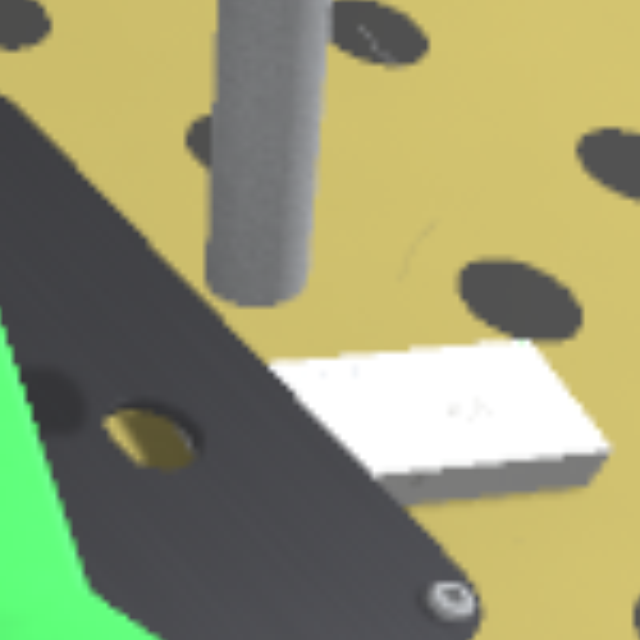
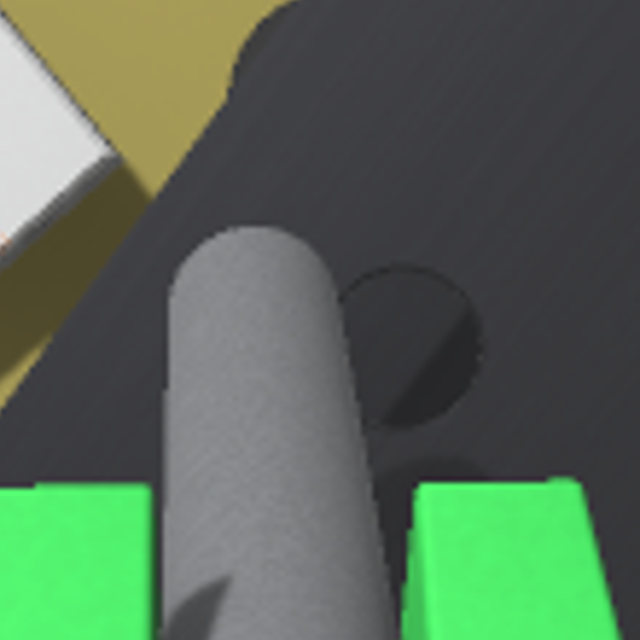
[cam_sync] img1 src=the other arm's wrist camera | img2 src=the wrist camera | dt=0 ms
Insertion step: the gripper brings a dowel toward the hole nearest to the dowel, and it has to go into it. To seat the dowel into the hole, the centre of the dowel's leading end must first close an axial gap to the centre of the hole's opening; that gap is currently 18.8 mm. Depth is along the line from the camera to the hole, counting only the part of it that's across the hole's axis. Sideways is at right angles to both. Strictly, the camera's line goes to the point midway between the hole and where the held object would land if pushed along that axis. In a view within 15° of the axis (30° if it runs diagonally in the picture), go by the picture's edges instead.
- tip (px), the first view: [256, 275]
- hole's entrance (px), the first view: [154, 431]
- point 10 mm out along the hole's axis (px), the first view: [184, 370]
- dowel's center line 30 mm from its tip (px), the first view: [270, 58]
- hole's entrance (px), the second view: [402, 350]
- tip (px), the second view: [253, 311]
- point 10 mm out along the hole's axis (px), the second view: [400, 352]
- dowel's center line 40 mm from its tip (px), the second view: [272, 552]
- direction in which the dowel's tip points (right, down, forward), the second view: [-0.02, -0.51, 0.86]
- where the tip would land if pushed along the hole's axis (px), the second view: [272, 311]
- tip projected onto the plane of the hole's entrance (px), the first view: [196, 392]
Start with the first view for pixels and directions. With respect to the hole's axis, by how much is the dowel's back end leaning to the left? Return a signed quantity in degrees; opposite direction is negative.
17
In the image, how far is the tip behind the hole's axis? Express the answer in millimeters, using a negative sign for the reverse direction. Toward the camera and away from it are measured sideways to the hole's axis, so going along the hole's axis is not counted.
9.6
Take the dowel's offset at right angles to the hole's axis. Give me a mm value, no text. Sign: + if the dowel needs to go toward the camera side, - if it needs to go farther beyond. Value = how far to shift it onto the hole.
9.6
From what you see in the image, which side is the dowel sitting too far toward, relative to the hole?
The right
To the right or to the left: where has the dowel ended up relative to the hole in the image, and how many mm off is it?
To the right, 2.3 mm
